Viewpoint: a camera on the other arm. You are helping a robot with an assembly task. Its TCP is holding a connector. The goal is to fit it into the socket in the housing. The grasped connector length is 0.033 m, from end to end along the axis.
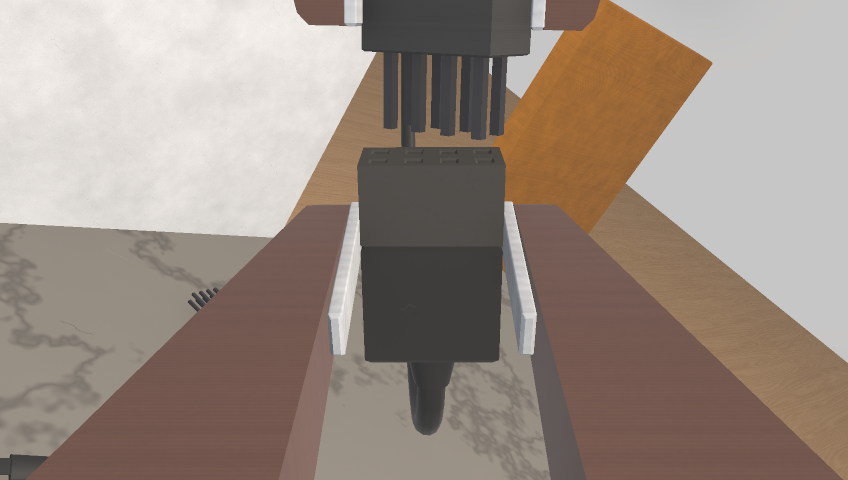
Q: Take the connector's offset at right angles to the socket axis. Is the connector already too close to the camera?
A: No

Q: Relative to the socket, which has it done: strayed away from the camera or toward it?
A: away

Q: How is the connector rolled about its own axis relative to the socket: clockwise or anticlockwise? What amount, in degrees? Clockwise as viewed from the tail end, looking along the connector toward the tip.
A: 34 degrees clockwise

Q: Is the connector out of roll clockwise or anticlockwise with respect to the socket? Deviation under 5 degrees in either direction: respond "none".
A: clockwise

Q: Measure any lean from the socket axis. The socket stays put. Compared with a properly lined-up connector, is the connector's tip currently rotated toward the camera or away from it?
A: The tip is rotated 4° toward the camera.

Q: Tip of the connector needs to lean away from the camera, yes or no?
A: Yes

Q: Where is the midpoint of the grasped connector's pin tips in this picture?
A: [442, 131]

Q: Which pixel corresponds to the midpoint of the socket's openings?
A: [431, 155]

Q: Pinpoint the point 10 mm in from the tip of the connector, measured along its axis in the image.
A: [444, 61]

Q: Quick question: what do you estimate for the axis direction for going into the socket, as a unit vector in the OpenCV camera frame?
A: [0.01, 0.93, 0.36]

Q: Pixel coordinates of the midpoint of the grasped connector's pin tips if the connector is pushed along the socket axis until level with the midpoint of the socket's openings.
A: [442, 153]

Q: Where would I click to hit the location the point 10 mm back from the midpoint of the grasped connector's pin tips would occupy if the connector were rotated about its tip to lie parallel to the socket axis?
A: [442, 62]

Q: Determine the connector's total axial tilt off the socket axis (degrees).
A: 5
